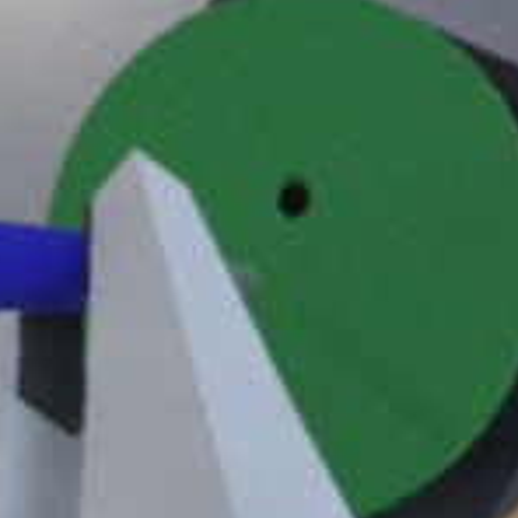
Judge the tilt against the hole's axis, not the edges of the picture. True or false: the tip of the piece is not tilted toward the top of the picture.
False
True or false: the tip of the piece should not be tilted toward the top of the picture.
True
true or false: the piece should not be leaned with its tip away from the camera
true
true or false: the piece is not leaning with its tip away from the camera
false
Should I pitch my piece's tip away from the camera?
No.
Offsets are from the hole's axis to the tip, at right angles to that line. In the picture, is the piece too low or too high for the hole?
It's too low in the picture.
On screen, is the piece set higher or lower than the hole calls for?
lower
